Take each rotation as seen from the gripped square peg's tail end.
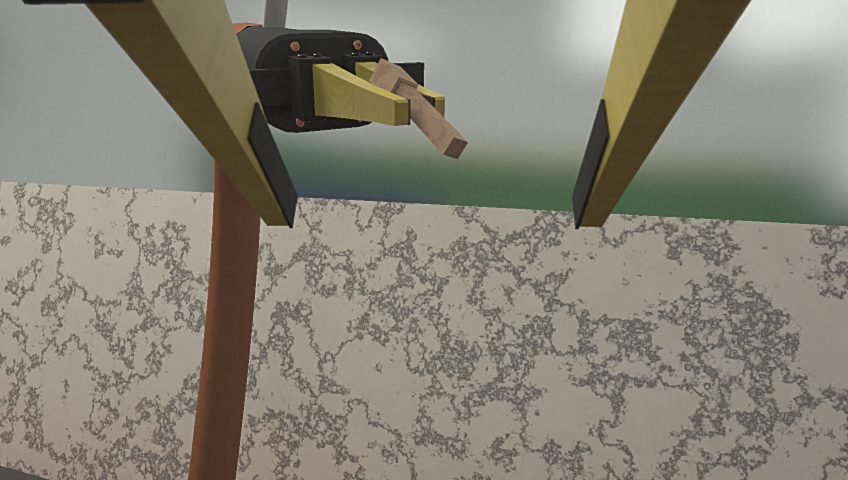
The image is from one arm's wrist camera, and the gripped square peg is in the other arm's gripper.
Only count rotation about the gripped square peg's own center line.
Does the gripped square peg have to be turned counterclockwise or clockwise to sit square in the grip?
Clockwise
